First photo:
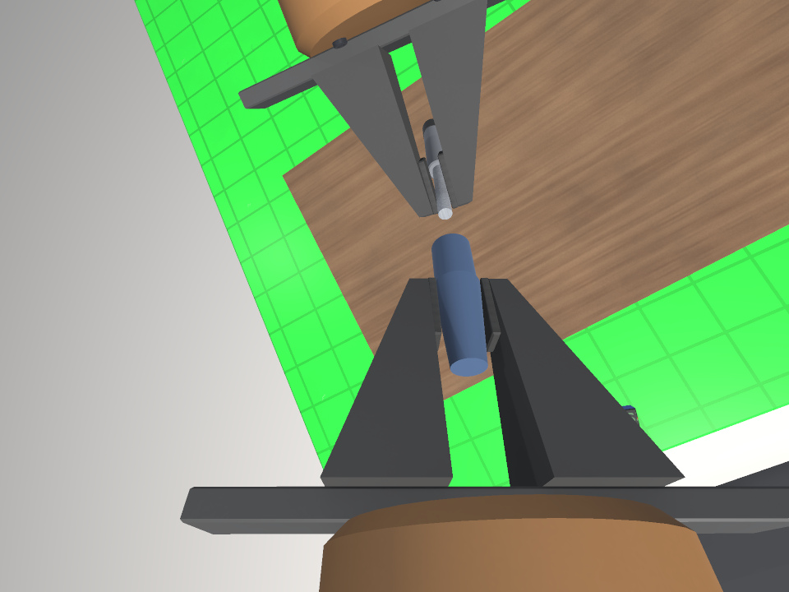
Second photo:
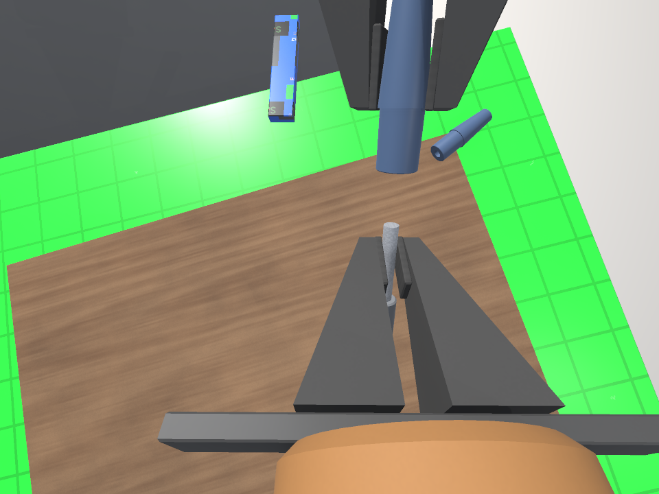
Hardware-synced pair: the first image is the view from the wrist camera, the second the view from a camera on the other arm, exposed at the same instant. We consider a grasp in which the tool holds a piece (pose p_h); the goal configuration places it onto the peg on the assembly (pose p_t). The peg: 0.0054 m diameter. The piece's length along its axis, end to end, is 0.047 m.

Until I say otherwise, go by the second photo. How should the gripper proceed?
It's lined up and straight, so slide it straight on.
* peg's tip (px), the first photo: (445, 214)
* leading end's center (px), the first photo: (450, 247)
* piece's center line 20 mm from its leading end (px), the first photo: (457, 291)
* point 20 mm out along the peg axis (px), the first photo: (450, 249)
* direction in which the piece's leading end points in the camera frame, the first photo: [0.00, -0.76, 0.65]
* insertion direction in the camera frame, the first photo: [0.00, -0.76, 0.65]
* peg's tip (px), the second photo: (391, 224)
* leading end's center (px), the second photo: (396, 169)
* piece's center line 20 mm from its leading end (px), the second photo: (402, 101)
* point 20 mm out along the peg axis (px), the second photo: (396, 167)
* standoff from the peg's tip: 19.2 mm
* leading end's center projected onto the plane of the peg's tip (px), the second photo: (391, 224)
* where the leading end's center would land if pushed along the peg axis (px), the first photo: (445, 214)

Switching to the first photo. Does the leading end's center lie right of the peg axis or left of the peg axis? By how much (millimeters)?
0.0 mm
